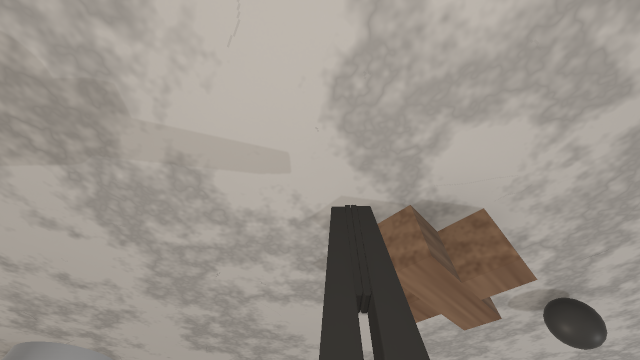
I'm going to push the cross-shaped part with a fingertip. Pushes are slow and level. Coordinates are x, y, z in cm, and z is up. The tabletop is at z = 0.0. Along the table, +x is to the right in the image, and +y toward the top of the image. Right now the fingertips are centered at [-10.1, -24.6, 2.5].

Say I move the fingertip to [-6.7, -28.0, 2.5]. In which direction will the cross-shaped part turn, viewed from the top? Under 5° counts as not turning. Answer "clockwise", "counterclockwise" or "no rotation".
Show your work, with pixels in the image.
The push goes from [349, 214] to [418, 266].
In the image, it goes mostly right.
The center of mass is at [439, 271]. Projected to the push's height, it's at [446, 290].
The push's line passes through the center of mass.
Pushing right, through the center of mass, slides it with almost no turn.
Answer: no rotation

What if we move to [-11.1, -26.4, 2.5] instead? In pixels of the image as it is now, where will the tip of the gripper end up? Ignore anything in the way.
[321, 244]

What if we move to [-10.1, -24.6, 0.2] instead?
[345, 176]

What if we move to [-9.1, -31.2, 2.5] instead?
[359, 302]

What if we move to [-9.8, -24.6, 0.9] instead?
[352, 187]
